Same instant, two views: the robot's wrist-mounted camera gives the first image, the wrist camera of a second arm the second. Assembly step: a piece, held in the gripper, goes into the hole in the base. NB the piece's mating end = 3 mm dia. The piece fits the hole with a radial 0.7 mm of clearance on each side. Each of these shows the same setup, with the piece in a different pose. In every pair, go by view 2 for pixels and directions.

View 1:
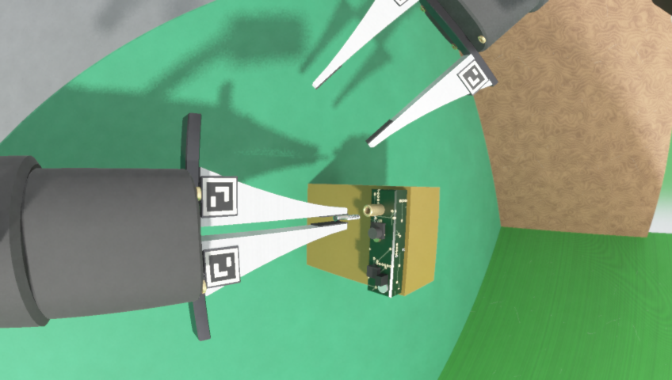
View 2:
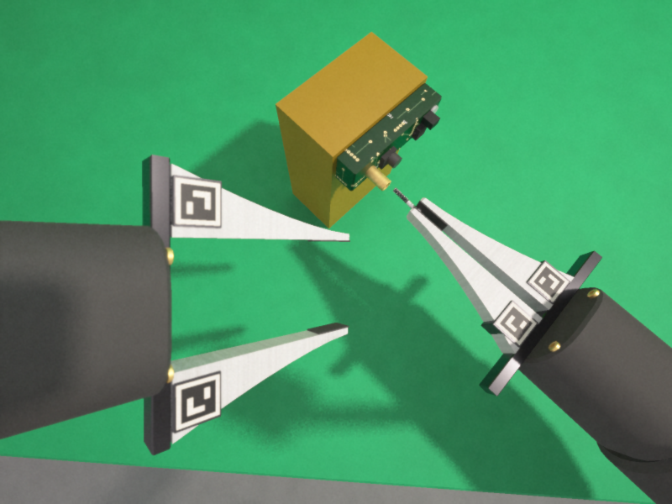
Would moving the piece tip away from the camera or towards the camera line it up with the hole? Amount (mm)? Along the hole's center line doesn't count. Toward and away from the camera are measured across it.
towards, 5.7 mm
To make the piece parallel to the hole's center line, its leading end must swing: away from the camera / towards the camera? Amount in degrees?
towards, 0.9 deg
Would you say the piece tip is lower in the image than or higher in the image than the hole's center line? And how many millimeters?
higher, 1.7 mm
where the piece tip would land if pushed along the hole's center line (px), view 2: (390, 185)

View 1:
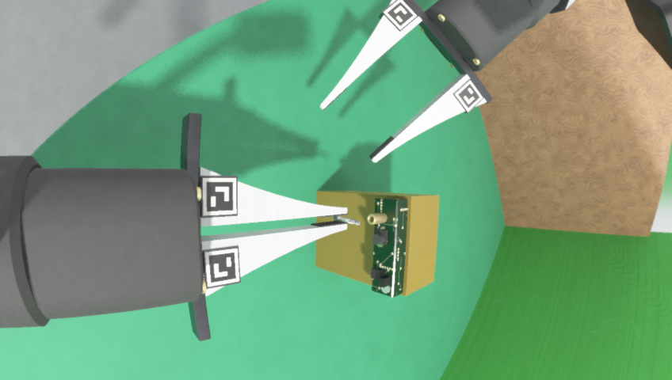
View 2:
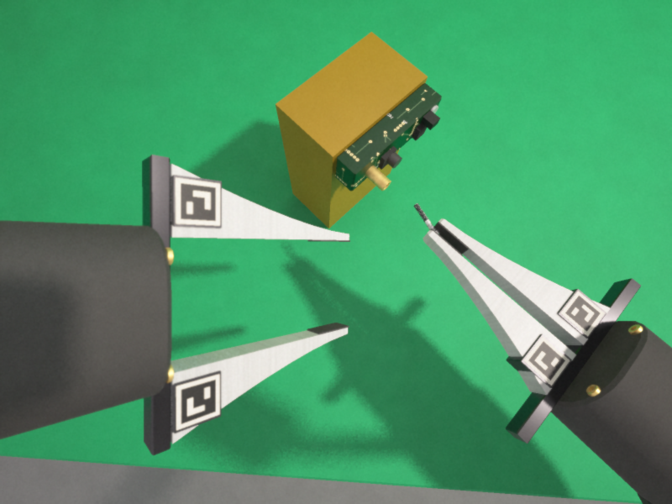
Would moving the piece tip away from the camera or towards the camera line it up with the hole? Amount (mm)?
away, 5.3 mm
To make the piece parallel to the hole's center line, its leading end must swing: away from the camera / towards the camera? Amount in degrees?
towards, 6.5 deg
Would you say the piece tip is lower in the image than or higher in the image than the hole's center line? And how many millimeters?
higher, 3.1 mm
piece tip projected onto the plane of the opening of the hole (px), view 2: (389, 180)

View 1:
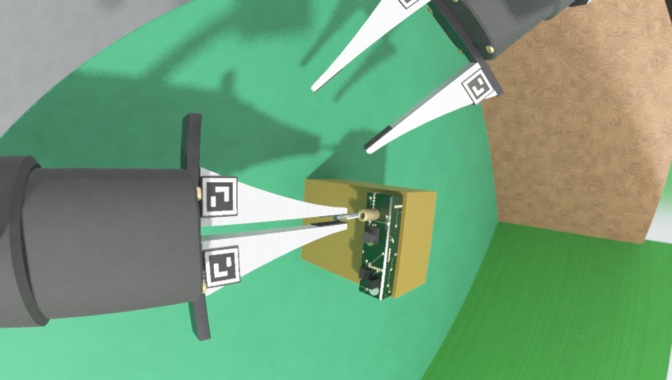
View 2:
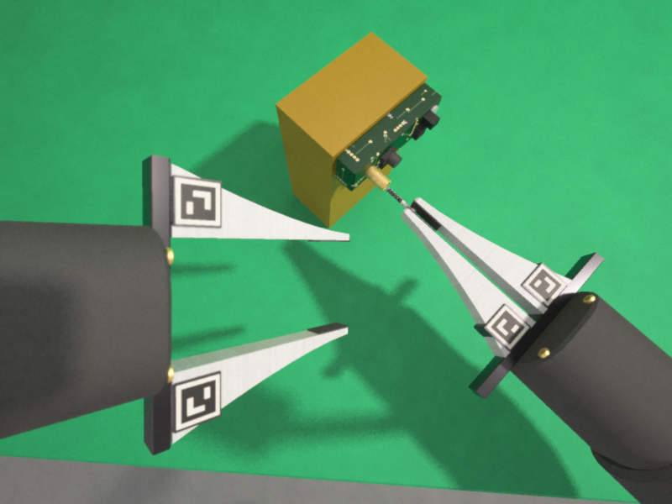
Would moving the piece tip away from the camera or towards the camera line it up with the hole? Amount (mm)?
towards, 1.6 mm
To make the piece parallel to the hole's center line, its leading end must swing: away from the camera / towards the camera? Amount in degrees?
0.0 deg
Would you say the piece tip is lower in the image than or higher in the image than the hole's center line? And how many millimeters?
lower, 0.8 mm
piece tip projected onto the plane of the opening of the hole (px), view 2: (386, 187)
